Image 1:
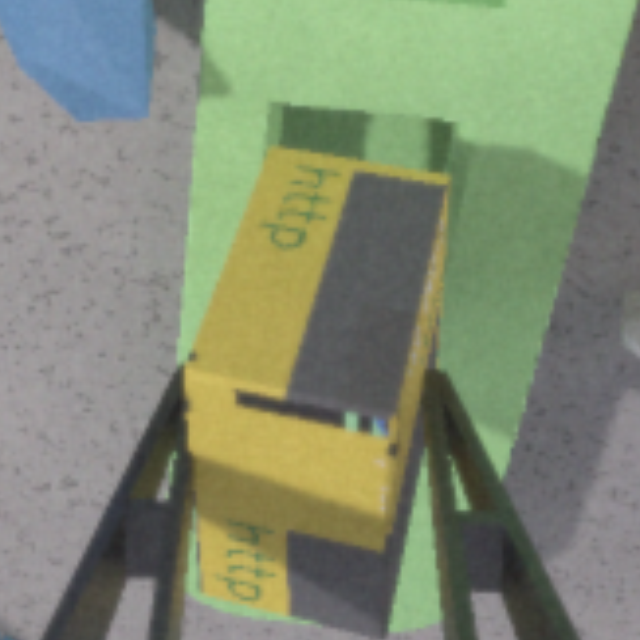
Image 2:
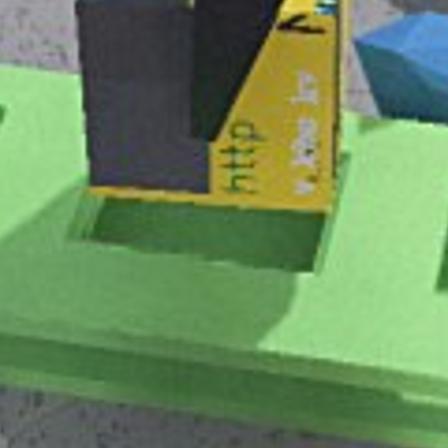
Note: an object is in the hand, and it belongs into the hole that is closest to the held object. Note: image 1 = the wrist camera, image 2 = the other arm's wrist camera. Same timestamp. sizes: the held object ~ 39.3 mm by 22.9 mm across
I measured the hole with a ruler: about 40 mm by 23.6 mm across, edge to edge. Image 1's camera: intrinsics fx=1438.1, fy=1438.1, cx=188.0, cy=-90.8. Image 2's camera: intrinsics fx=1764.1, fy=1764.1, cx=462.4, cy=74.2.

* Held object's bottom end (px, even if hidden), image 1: (357, 269)
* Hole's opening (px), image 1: (354, 231)
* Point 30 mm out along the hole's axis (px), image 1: (355, 409)
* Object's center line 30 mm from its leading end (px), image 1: (306, 451)
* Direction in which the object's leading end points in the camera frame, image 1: [0.29, -0.51, 0.81]
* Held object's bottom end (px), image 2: (220, 163)
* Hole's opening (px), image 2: (211, 195)
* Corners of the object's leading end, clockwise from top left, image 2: (120, 116), (339, 132), (327, 212), (94, 195)
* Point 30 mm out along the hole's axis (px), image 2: (198, 77)
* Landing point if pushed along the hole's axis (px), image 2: (224, 197)
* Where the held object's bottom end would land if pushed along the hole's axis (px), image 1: (356, 219)
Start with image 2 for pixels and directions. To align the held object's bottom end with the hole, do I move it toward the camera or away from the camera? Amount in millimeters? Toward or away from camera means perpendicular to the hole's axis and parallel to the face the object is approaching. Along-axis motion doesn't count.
Away, 0.8 mm
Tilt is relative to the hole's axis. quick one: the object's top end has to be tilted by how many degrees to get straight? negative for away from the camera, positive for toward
+11°
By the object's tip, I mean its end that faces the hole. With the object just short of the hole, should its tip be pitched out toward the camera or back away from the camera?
Back away from the camera
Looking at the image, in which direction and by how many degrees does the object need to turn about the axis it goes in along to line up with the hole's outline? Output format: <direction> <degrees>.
clockwise 6
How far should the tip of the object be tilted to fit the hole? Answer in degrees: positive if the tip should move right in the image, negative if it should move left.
+4°
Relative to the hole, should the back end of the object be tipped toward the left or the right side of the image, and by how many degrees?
Toward the left side, 4 degrees
